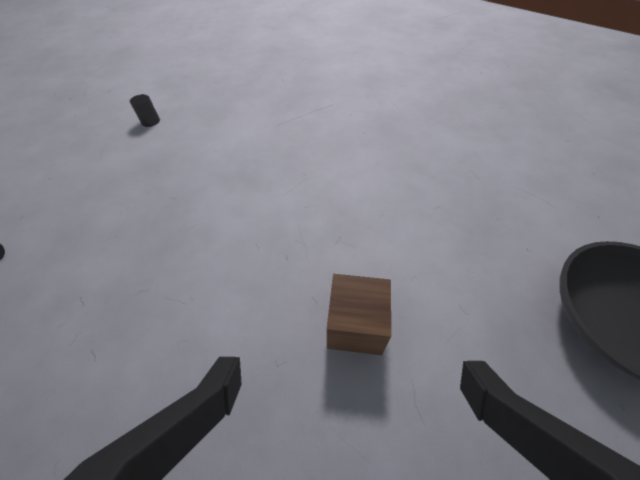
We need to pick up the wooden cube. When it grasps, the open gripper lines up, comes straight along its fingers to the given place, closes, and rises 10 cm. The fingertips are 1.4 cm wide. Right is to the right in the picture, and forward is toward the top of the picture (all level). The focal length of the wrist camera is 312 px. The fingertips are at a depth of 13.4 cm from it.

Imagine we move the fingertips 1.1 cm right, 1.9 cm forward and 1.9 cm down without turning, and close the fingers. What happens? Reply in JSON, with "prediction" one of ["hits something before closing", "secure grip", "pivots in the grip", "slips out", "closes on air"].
{"prediction": "closes on air"}

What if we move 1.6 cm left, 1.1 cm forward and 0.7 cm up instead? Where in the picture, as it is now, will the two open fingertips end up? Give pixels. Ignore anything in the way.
(203, 339) and (421, 342)
